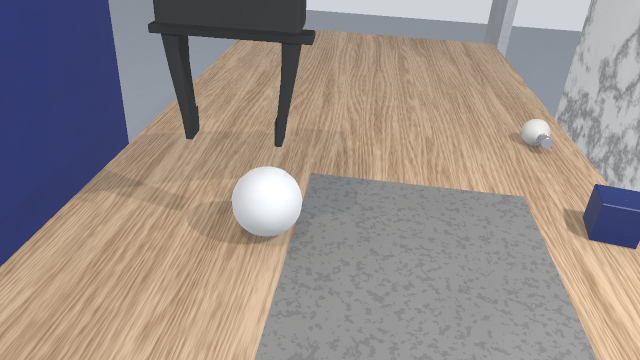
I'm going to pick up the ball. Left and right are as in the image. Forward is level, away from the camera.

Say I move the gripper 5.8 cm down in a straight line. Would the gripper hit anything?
Yes.
